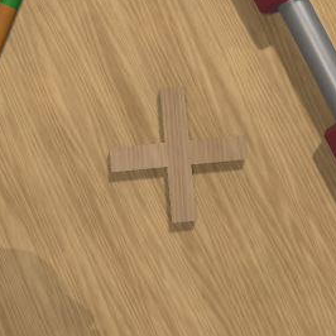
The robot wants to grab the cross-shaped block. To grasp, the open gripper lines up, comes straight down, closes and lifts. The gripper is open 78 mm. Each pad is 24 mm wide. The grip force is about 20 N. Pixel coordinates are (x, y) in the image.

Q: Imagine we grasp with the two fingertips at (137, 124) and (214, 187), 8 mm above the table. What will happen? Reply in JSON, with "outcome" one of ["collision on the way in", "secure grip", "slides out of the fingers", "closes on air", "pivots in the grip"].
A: {"outcome": "secure grip"}
